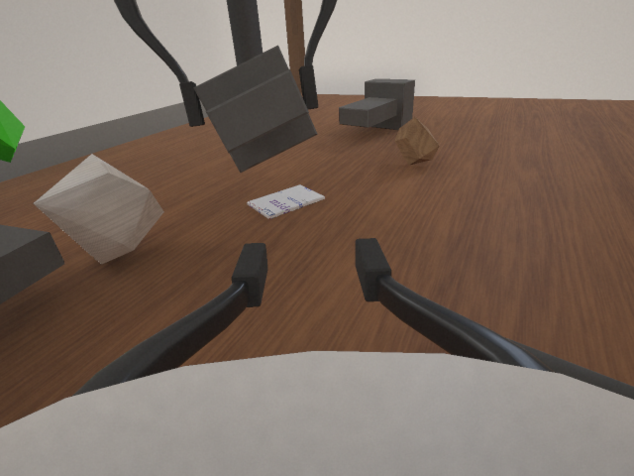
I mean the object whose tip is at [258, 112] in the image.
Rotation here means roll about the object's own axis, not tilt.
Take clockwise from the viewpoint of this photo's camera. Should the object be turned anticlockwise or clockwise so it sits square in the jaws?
clockwise

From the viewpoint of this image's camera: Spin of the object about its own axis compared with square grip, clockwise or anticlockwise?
anticlockwise

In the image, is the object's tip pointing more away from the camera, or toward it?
toward
